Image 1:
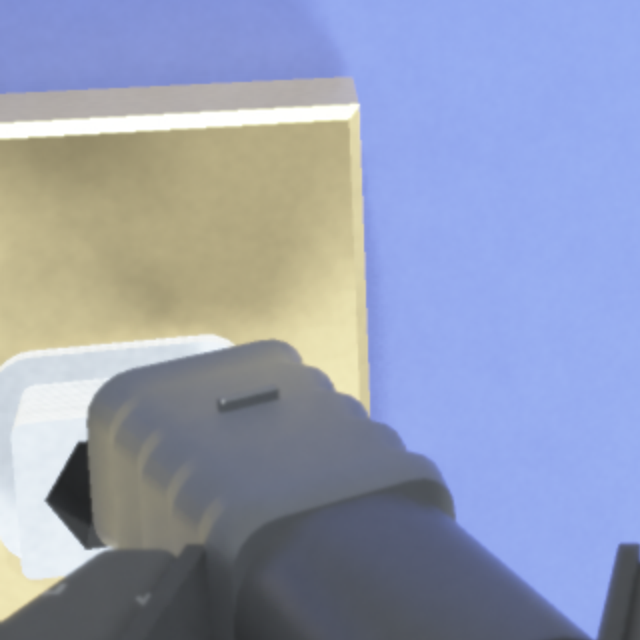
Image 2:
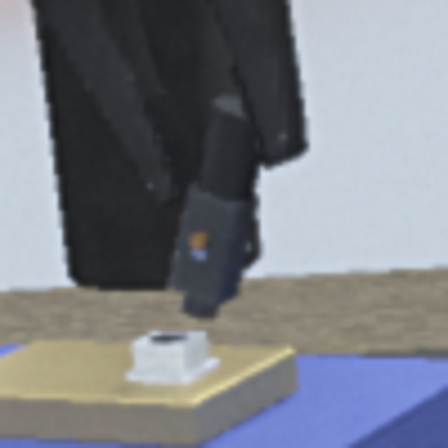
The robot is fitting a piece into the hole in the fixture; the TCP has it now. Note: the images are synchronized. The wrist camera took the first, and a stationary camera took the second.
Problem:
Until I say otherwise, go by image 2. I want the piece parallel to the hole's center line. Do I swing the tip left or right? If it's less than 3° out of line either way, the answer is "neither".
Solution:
right
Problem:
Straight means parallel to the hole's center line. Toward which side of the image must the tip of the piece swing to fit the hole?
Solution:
Right
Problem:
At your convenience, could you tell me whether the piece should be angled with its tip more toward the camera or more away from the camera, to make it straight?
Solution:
Toward
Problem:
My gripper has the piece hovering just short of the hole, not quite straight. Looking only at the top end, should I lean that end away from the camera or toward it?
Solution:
Away from the camera.
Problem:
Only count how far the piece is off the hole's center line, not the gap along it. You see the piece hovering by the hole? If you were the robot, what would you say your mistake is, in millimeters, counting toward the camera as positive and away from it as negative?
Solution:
-3.7 mm
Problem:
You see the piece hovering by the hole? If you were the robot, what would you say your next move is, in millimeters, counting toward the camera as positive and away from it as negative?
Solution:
+3.7 mm
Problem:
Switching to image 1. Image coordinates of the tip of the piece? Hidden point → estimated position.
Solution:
[172, 414]
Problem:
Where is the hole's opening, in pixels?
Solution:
[119, 491]
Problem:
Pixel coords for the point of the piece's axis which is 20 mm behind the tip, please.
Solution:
[295, 537]
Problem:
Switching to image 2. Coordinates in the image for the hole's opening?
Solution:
[169, 337]
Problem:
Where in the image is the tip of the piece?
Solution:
[198, 312]
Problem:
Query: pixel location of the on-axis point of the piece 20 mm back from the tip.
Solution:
[218, 223]
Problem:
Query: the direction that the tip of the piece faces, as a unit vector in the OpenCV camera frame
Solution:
[-0.20, 0.91, 0.37]
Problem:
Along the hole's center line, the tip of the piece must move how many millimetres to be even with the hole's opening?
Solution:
3.7 mm
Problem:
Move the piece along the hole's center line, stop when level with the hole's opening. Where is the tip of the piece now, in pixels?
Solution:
[200, 330]
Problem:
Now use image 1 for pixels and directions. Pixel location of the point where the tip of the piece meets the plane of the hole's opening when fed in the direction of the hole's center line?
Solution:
[174, 391]
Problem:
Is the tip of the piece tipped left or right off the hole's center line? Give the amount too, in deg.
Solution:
20° left
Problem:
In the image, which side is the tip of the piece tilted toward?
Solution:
Left
